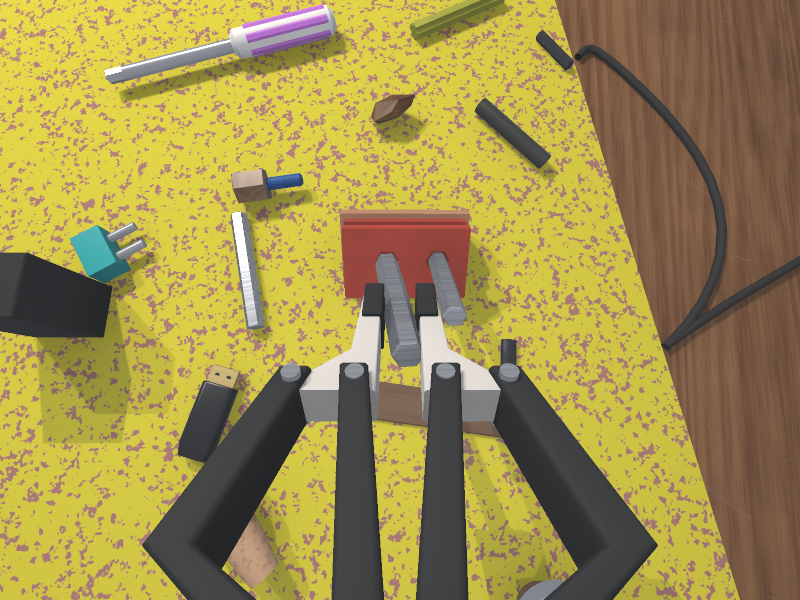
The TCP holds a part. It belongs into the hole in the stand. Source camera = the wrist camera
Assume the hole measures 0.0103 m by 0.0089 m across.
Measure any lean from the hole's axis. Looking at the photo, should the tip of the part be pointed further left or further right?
It should be pointed further right.

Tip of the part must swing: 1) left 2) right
2

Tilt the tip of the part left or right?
Right

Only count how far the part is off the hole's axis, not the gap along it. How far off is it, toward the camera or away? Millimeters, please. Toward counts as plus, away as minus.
+11.8 mm

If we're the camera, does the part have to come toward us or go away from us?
away from us
